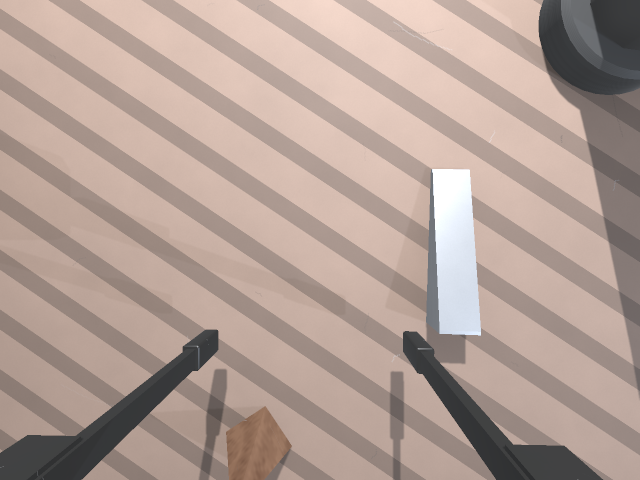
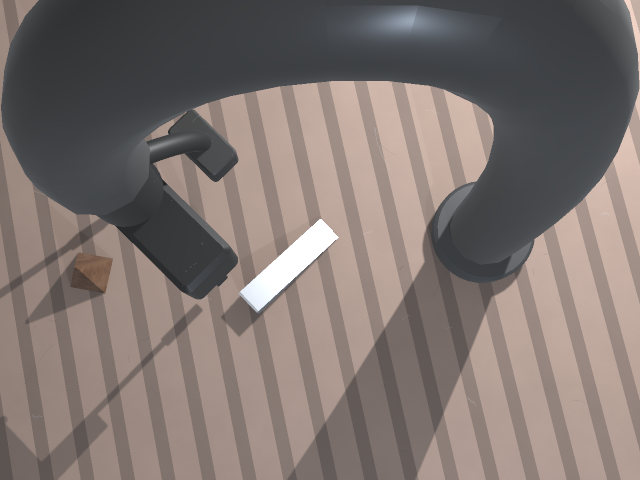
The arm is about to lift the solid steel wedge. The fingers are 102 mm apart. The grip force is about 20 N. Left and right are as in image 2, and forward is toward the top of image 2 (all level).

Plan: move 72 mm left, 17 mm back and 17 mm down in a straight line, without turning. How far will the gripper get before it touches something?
All the way
